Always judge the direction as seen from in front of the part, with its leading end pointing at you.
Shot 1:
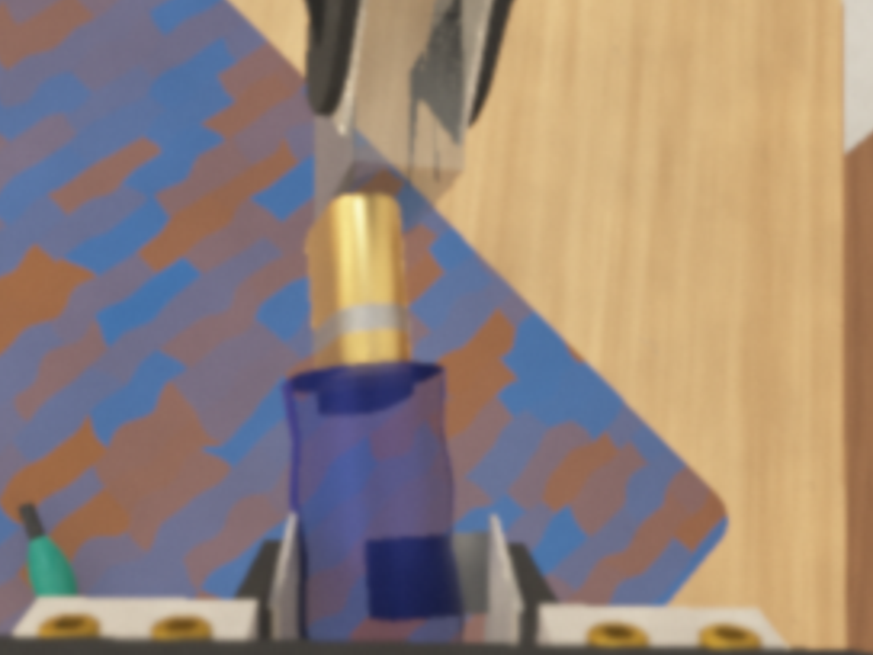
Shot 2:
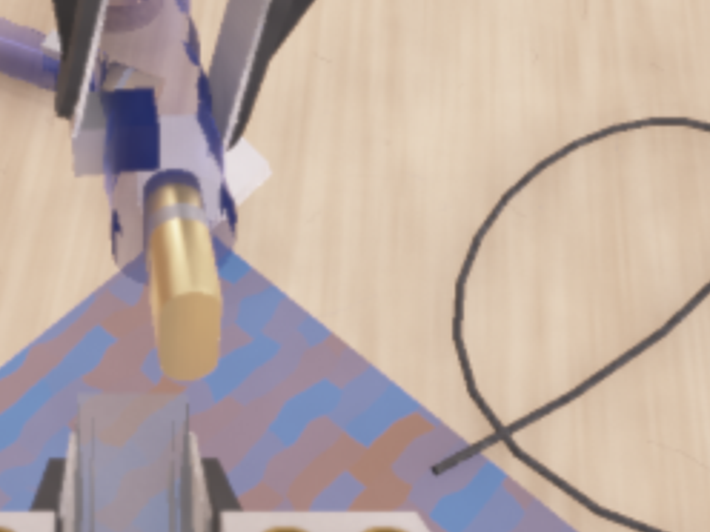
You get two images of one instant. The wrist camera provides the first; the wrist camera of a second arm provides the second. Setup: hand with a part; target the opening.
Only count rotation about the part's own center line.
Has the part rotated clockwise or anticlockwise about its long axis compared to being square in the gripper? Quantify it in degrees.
Anticlockwise, 16°

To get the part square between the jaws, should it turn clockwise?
Yes
